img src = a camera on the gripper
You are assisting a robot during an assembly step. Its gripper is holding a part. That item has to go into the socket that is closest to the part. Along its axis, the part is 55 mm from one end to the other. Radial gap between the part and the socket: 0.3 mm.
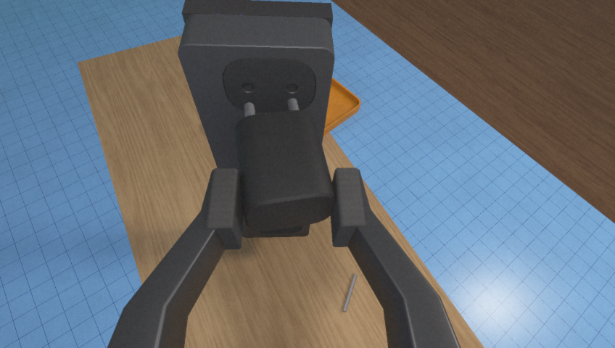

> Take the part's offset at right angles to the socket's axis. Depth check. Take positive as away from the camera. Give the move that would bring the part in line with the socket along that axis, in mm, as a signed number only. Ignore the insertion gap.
-5.0
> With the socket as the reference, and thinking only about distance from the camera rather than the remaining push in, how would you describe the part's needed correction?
Closer to the camera
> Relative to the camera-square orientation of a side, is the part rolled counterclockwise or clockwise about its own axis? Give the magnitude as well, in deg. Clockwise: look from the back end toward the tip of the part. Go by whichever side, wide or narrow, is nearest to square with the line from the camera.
Clockwise, 5°
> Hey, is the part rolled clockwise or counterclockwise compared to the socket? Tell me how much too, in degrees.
0°
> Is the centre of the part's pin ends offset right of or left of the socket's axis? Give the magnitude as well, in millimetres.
Right, 0.3 mm
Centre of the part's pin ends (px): (270,103)
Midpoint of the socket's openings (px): (270,88)
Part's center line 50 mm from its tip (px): (289,203)
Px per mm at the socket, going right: 2.3
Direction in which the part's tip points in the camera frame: [-0.20, -0.84, 0.50]
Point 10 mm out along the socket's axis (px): (269,105)
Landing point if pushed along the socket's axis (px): (270,96)
